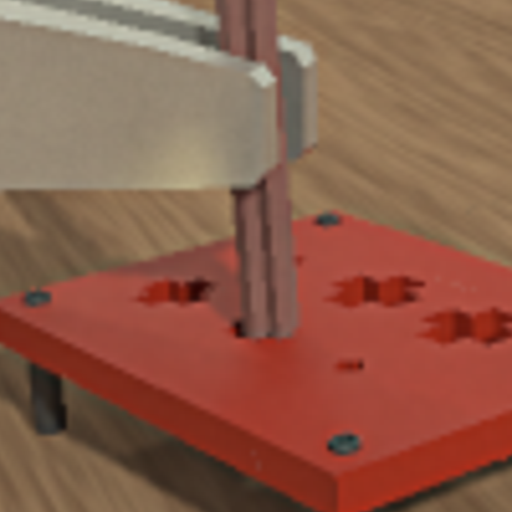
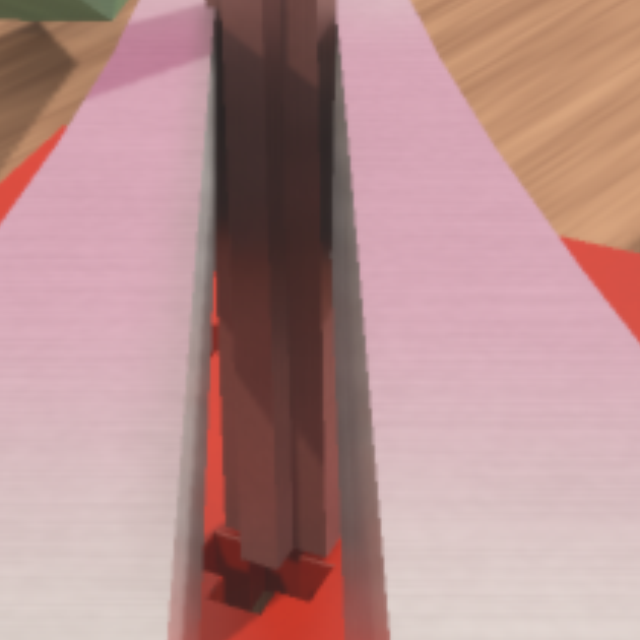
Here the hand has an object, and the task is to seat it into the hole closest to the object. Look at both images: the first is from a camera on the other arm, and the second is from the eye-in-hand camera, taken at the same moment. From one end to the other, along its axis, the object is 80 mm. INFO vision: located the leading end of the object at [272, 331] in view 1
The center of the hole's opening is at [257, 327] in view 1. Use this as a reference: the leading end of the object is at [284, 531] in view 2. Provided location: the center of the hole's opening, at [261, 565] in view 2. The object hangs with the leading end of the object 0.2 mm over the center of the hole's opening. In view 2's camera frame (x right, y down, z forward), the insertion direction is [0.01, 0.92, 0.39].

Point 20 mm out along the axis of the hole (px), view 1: [248, 192]
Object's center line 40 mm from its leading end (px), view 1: [249, 53]
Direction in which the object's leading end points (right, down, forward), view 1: [0.05, 0.95, 0.30]
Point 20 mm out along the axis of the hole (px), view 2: [257, 316]
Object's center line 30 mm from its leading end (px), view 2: [274, 157]
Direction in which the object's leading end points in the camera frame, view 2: [0.02, 0.91, 0.41]
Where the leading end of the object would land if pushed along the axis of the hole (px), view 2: [284, 534]
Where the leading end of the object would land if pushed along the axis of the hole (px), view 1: [272, 333]
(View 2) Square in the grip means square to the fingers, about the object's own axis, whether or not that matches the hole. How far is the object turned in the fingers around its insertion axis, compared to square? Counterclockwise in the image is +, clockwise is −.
-26°
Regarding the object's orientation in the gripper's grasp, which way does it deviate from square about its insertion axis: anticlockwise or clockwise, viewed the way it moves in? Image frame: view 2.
Clockwise
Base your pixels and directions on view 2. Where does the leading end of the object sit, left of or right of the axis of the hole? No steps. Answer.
Right
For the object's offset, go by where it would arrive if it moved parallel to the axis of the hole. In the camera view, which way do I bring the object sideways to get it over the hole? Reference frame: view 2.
To the left
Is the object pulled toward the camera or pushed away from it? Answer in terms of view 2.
pushed
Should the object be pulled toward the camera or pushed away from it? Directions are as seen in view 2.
pulled
